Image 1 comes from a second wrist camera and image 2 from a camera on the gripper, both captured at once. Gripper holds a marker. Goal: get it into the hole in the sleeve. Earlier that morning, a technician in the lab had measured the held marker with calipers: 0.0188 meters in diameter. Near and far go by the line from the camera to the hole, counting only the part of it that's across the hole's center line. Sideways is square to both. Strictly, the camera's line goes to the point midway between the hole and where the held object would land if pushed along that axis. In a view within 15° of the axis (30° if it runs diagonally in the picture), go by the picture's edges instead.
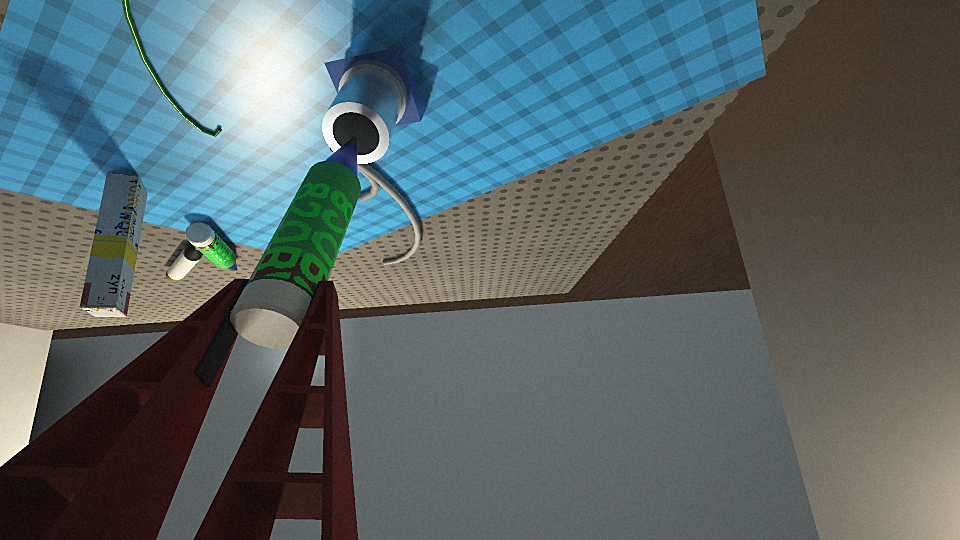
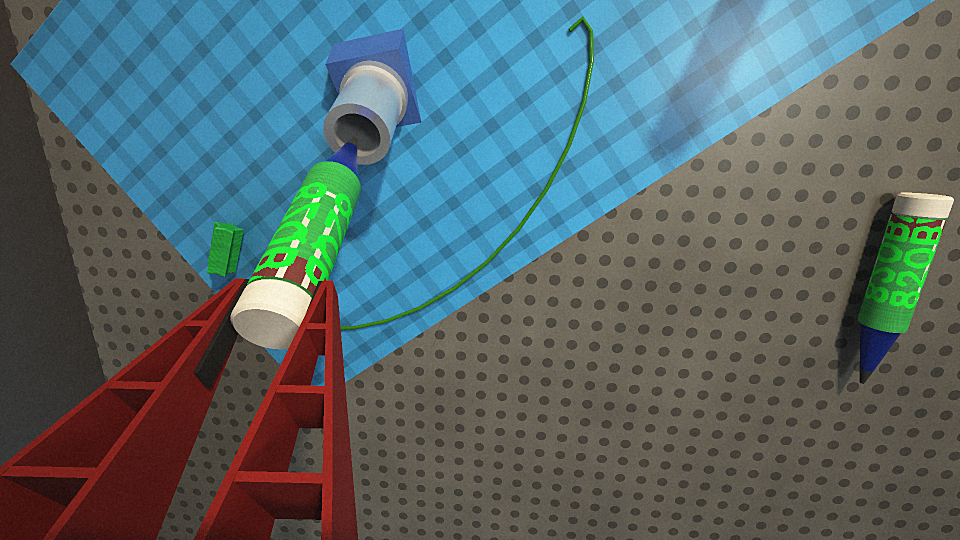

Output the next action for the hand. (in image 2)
It's lined up and straight, so slide it straight in.
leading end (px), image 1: [354, 138]
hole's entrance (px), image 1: [356, 134]
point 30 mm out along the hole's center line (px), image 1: [338, 173]
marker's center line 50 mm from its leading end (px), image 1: [321, 212]
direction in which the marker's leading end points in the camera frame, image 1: [0.02, -0.71, 0.71]
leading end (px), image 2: [355, 138]
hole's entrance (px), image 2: [357, 135]
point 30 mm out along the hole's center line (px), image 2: [339, 175]
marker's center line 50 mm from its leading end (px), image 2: [321, 212]
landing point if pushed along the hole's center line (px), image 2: [356, 135]
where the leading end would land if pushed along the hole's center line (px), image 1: [356, 134]
